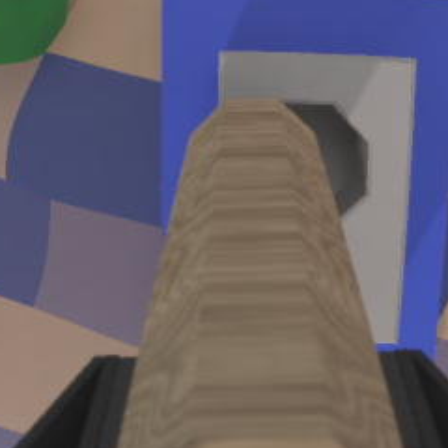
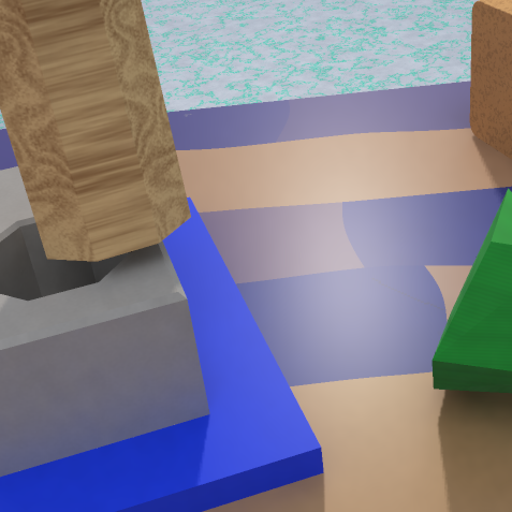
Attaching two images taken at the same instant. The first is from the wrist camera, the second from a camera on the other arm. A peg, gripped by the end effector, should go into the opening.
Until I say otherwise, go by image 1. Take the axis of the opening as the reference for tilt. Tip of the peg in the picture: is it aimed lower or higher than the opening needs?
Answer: higher
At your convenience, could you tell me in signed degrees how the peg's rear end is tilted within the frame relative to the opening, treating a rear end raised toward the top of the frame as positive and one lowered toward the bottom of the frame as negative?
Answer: -9°
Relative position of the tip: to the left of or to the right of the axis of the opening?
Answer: left
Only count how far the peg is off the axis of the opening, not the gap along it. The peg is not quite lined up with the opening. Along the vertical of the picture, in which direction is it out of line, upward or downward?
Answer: Upward
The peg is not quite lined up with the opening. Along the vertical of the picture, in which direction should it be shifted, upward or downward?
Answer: Downward
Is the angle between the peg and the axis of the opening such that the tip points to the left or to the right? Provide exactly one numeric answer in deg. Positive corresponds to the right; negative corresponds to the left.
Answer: -1
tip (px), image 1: (252, 158)
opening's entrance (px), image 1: (305, 166)
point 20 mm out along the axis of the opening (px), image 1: (310, 180)
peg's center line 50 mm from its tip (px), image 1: (254, 240)
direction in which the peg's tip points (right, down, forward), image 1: [0.01, -0.48, 0.88]
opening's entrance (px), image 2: (54, 249)
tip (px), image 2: (115, 227)
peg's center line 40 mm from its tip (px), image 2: (61, 30)
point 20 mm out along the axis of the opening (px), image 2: (29, 162)
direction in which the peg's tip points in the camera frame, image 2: [0.18, 0.89, 0.41]
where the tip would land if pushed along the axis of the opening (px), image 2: (118, 238)
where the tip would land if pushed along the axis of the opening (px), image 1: (252, 156)
